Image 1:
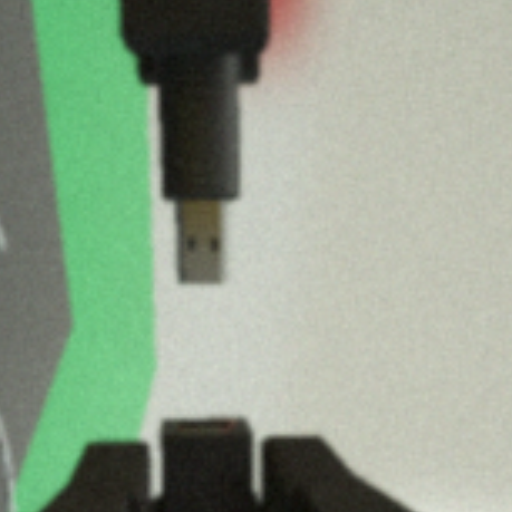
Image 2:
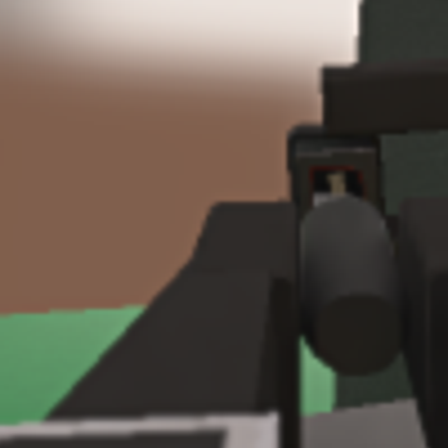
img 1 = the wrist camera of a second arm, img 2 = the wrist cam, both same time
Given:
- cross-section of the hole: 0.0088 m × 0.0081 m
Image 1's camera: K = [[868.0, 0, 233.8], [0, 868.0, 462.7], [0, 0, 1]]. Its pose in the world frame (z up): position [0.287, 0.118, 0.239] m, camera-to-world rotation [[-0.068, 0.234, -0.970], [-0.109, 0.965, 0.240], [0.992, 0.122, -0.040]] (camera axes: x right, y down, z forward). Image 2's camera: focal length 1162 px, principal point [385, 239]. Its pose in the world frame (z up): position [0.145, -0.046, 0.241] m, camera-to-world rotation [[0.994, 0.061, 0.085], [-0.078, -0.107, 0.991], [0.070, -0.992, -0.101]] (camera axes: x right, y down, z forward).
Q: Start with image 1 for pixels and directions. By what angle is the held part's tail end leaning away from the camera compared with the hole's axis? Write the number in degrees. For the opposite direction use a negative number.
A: 0

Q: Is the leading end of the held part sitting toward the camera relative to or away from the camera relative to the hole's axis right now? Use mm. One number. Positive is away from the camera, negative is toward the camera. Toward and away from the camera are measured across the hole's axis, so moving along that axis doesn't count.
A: 0.3

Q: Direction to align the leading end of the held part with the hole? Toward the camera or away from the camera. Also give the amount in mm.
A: toward, 0.3 mm

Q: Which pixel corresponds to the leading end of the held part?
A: [203, 283]

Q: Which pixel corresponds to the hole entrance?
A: [205, 424]

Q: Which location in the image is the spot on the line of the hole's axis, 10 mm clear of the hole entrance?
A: [203, 361]

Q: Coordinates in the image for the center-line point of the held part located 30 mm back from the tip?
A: [197, 69]

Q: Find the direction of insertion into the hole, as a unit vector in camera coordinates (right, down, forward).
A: [0.02, 0.97, 0.23]

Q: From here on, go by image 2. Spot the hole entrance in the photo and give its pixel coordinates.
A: [337, 193]

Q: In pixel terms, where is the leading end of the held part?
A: [340, 220]

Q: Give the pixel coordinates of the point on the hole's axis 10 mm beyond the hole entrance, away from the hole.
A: [339, 205]

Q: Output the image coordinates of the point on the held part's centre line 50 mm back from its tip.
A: [356, 324]

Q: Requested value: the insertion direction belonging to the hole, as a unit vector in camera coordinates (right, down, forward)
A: [-0.07, -0.23, 0.97]

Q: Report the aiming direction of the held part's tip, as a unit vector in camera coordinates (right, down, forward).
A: [-0.07, -0.23, 0.97]

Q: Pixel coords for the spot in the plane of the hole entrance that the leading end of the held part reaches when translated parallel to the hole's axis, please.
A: [336, 192]

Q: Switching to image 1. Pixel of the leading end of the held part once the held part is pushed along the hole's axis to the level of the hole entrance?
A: [206, 424]

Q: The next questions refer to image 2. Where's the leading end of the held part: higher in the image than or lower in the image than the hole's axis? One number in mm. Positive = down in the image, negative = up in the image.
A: -0.3
